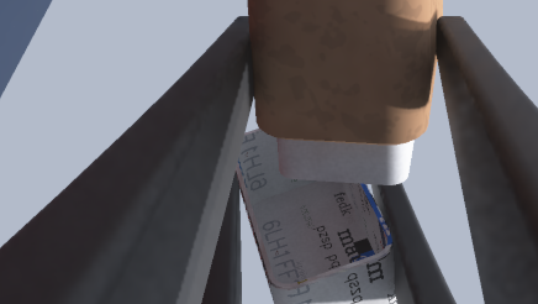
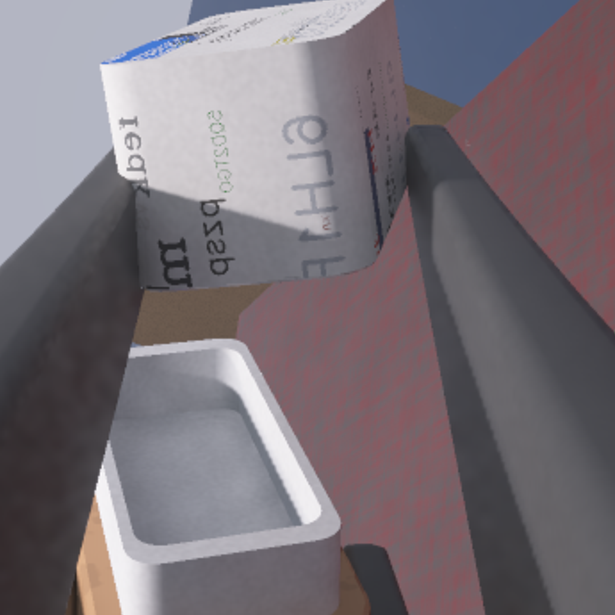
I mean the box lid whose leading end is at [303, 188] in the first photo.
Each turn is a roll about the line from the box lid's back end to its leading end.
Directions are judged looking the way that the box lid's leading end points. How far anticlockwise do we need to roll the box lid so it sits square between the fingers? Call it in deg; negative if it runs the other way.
+10
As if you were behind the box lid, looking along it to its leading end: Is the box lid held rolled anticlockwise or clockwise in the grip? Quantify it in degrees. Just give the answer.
10° clockwise
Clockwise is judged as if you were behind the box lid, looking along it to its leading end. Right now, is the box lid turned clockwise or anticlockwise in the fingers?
clockwise
